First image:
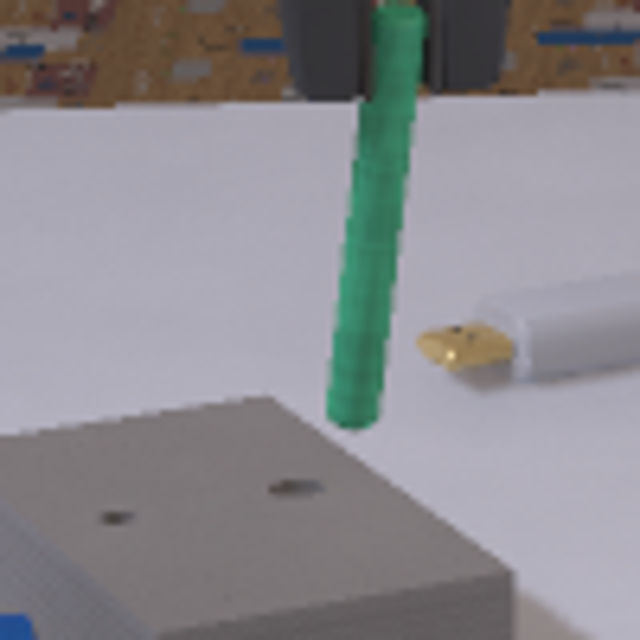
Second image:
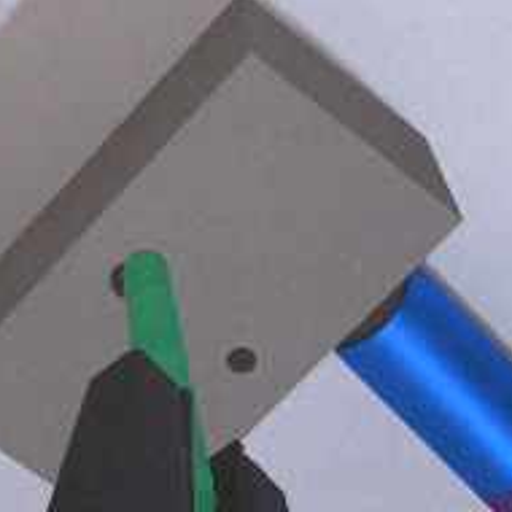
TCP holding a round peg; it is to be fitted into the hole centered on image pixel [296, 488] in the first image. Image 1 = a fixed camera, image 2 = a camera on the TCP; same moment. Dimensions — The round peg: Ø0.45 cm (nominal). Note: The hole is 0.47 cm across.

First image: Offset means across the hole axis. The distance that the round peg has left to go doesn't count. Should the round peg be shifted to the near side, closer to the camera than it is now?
No
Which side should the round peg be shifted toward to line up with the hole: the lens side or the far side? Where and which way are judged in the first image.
the far side
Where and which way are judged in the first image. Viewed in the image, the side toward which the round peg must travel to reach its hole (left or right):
Left
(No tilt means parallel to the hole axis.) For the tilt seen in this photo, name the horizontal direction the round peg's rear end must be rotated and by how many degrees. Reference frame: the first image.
Left, 7°
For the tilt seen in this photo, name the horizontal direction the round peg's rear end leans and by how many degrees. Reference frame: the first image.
Right, 7°
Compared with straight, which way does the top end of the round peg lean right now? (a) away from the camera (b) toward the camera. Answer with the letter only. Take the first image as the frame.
b
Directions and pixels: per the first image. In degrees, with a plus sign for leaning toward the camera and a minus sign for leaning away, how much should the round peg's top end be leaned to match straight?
-11°
